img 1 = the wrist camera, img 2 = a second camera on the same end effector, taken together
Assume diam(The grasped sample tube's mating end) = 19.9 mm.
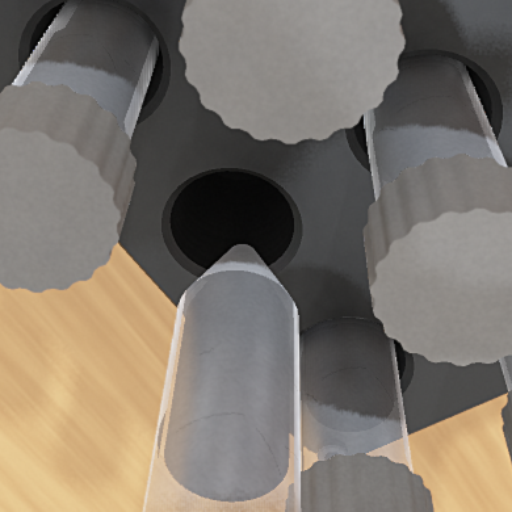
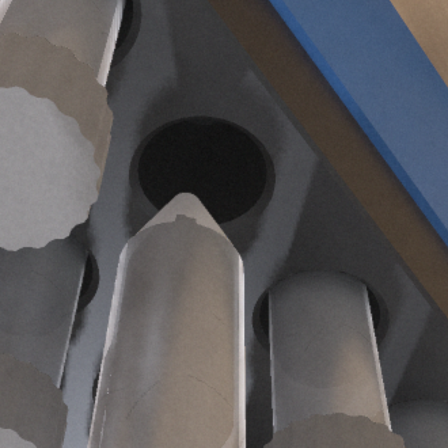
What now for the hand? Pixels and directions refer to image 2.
Shift the grasped sample tube 0.2 cm right. Then slide it straight in.
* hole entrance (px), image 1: (231, 229)
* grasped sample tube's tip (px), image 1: (242, 255)
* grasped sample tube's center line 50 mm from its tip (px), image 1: (224, 476)
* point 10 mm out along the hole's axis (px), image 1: (228, 260)
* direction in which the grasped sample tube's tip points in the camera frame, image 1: [0.09, -0.49, 0.87]
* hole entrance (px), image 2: (201, 178)
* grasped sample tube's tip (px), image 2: (186, 204)
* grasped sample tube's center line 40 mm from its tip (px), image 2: (172, 377)
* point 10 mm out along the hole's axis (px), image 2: (199, 212)
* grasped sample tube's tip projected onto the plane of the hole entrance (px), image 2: (188, 177)
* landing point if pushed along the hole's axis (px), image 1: (244, 230)
